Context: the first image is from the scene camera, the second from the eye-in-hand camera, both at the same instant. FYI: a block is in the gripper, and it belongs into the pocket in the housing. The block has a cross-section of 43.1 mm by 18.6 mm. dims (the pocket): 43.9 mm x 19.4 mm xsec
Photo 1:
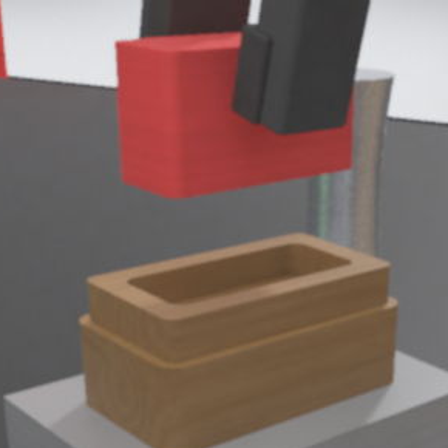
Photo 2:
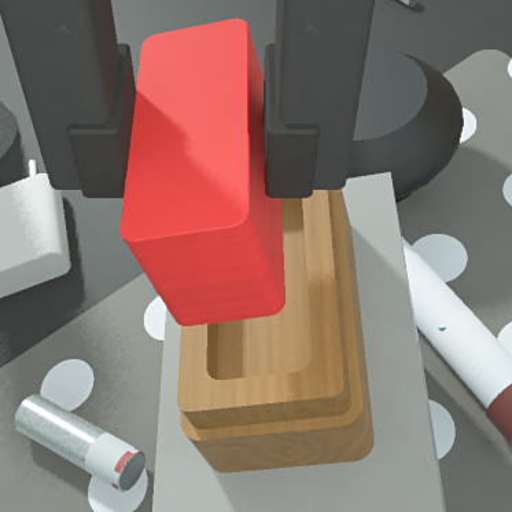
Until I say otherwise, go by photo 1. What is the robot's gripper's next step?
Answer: It's lined up and straight, so push it straight in.
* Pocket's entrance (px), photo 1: (243, 271)
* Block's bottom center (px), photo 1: (241, 174)
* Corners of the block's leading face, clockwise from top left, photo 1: (116, 180), (296, 152), (357, 168), (173, 200)
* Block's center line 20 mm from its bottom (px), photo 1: (239, 65)
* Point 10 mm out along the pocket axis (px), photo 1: (242, 222)
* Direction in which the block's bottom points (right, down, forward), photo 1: [-0.02, 0.92, 0.40]
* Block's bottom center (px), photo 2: (230, 213)
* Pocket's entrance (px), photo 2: (257, 270)
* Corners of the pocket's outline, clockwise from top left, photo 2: (211, 190), (300, 175), (312, 369), (205, 381)
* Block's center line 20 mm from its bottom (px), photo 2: (197, 138)
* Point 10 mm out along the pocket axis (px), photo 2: (244, 242)
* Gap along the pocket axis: 0.0193 m
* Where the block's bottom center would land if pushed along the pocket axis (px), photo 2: (255, 271)
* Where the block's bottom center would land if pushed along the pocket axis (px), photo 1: (242, 271)
